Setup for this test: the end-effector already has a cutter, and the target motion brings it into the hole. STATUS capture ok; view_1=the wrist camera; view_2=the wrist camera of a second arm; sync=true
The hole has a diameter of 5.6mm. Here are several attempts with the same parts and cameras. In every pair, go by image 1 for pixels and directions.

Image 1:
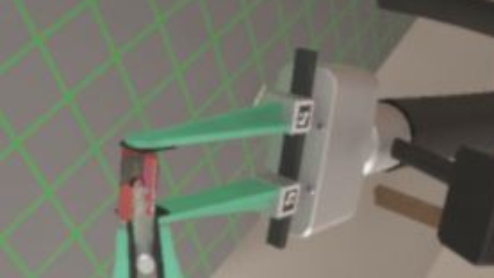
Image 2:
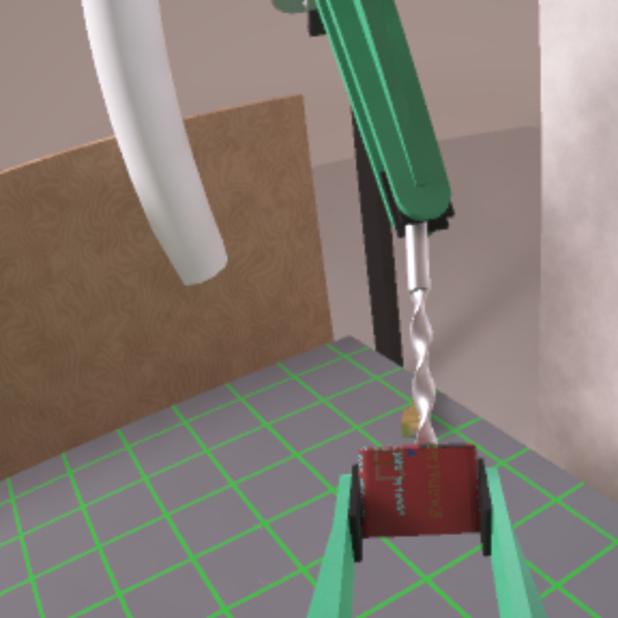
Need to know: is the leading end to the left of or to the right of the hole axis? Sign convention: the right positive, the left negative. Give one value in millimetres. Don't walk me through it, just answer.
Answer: 1.0
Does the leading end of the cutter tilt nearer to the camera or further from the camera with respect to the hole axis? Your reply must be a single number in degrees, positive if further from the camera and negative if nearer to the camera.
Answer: 0
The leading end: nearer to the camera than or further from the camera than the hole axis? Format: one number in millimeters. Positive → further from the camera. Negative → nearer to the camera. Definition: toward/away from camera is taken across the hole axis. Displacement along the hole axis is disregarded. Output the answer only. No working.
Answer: 0.6
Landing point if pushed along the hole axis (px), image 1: (139, 184)
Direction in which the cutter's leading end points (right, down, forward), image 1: [-0.03, -0.36, 0.93]

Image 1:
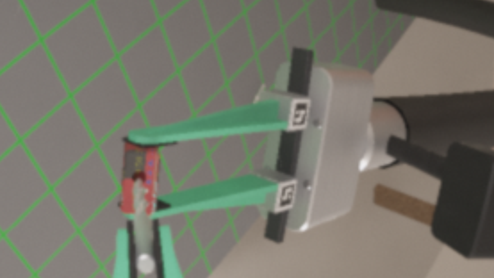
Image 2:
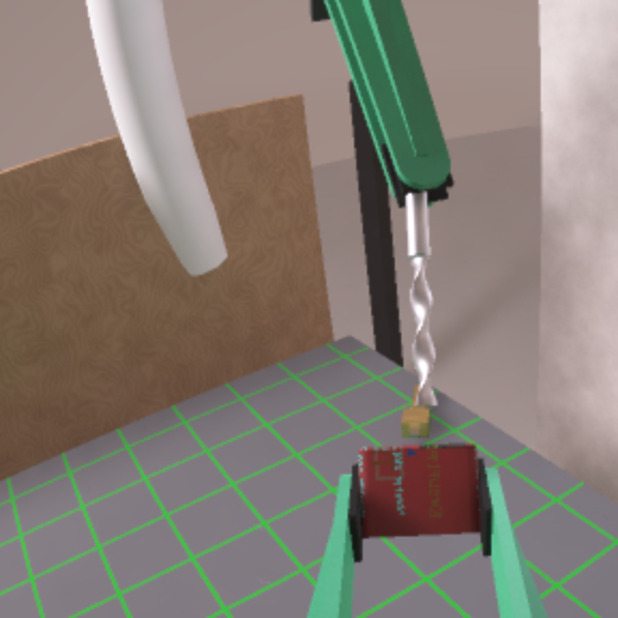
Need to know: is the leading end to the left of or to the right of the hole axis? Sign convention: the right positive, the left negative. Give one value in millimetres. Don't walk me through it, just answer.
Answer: 0.0
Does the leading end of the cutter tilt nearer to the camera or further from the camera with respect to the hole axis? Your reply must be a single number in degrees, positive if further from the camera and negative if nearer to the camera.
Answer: 0
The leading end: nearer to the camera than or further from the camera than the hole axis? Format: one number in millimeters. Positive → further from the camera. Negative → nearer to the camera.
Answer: 0.0
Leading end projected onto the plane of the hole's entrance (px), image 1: (139, 177)
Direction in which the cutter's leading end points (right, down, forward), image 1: [-0.03, -0.36, 0.93]

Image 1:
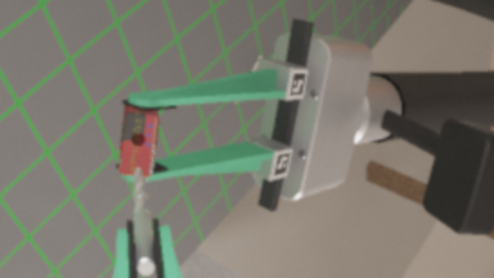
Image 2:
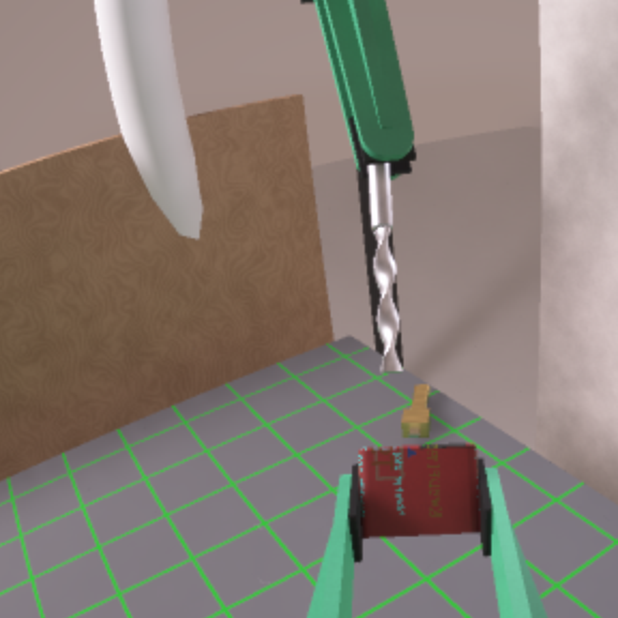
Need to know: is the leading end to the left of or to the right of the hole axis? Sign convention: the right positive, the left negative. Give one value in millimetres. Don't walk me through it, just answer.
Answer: -0.6
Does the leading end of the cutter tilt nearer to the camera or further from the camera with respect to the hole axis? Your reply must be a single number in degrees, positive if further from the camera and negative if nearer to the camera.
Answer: -2
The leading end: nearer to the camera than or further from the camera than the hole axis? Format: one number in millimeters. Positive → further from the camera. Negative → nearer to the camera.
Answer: 7.6
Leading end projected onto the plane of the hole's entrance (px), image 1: (138, 158)
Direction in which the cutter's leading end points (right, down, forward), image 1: [-0.04, -0.44, 0.90]
